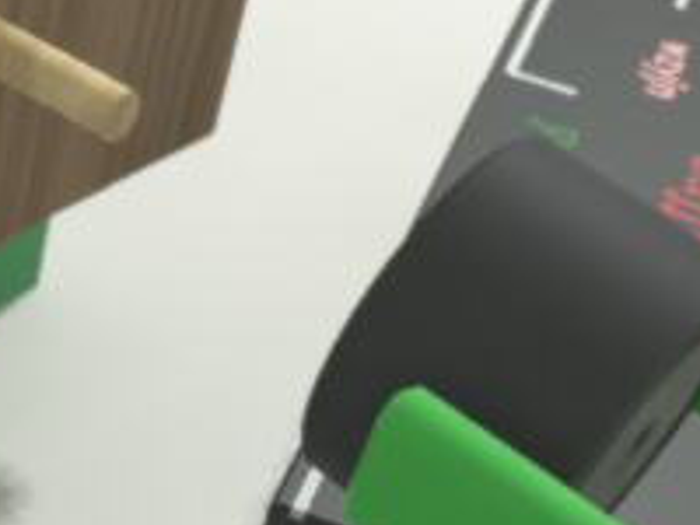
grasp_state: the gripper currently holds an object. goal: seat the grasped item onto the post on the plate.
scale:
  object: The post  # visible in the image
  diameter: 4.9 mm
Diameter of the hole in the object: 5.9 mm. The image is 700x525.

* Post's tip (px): [122, 116]
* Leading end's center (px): [421, 300]
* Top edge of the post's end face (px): [135, 92]
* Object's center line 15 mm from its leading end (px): [571, 406]
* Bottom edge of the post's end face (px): [109, 140]
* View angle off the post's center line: 62°
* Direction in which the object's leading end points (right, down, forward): [-0.73, -0.59, 0.34]
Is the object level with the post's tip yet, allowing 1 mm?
No
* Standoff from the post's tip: 33.9 mm
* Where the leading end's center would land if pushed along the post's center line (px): [103, 124]
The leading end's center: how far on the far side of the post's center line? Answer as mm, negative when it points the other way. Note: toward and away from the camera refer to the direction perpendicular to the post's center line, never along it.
-2.5
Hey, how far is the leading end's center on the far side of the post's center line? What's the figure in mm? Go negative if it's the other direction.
-2.5
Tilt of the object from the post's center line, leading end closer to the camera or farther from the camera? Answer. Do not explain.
Closer
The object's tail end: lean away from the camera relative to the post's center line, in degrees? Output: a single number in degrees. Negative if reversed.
+4
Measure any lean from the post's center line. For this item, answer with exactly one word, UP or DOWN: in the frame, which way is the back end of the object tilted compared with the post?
DOWN
